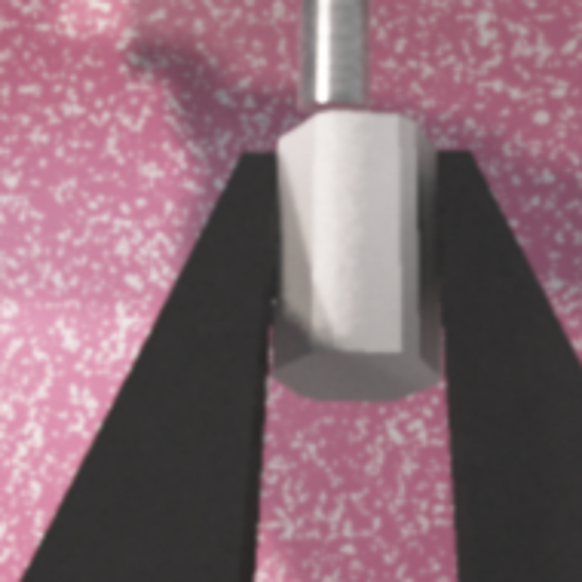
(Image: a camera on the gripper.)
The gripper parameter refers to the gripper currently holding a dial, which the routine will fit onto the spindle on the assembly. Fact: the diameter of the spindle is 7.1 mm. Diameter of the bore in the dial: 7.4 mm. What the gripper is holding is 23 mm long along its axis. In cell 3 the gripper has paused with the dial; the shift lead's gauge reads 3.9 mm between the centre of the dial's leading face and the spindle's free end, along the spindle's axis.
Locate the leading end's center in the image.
(356, 145)
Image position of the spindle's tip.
(333, 108)
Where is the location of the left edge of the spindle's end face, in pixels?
(297, 108)
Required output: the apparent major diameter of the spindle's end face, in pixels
72
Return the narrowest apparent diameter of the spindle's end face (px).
16
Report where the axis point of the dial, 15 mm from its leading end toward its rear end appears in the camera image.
(356, 290)
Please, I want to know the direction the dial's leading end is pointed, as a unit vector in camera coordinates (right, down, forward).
[0.01, -0.91, 0.42]
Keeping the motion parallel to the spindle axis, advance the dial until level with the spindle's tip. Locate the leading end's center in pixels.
(357, 106)
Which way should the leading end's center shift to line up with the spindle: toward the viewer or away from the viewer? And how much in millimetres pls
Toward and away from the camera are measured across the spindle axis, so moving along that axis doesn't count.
1 mm away
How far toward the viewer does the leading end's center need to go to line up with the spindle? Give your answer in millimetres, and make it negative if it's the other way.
-1
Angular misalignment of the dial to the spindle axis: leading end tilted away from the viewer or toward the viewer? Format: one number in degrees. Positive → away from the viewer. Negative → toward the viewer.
17
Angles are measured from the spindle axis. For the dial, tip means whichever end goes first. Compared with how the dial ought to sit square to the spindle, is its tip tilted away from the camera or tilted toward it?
Away from the camera
